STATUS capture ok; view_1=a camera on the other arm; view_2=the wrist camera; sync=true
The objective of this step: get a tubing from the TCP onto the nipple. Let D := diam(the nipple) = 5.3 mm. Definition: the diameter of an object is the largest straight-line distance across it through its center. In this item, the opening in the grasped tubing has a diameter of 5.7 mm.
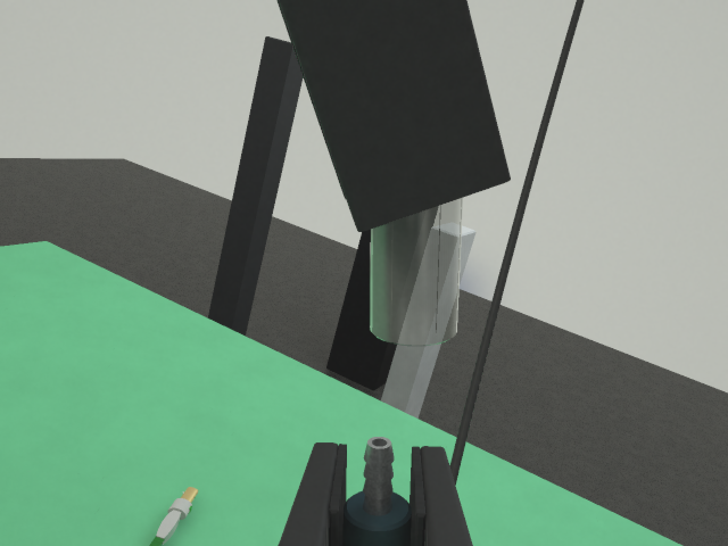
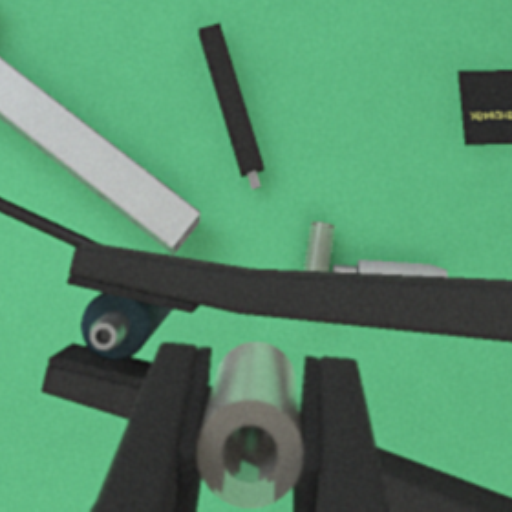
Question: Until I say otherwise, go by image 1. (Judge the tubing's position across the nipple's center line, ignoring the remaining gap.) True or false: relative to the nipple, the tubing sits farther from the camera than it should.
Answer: False

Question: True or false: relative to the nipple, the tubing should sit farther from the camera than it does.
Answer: True

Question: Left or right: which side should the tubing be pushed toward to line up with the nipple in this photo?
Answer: left

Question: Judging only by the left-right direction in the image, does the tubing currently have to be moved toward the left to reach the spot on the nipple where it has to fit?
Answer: Yes

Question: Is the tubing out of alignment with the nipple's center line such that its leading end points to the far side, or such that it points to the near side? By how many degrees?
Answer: Far side, 0.4°

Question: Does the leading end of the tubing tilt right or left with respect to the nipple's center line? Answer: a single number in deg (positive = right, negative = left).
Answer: 0.9
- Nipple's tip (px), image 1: (379, 442)
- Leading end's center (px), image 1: (413, 330)
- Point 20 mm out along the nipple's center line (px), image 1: (382, 333)
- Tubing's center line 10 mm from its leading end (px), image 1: (415, 252)
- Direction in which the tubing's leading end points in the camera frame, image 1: [0.00, 0.96, 0.28]
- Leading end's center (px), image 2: (255, 382)
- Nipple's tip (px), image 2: (103, 336)
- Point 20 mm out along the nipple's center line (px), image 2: (81, 356)
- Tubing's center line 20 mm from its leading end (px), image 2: (253, 416)
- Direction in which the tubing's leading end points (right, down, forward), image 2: [0.02, 0.08, 1.00]
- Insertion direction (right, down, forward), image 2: [0.02, 0.10, 1.00]
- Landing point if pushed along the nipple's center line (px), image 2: (259, 347)
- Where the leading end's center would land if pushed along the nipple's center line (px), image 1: (404, 538)
